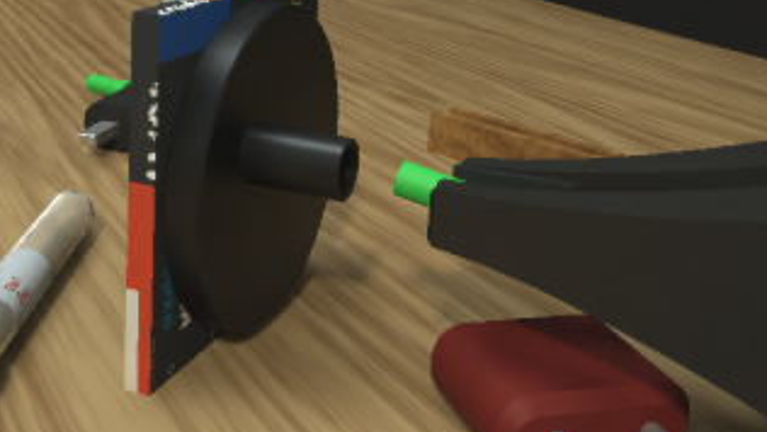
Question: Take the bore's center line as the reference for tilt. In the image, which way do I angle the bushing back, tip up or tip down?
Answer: Tip down
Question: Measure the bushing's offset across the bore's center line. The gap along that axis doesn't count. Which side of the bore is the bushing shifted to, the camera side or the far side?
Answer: The far side, 4.1 mm.
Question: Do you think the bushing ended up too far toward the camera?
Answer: No
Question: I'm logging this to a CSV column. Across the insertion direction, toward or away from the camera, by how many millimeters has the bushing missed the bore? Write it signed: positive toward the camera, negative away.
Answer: -4.1
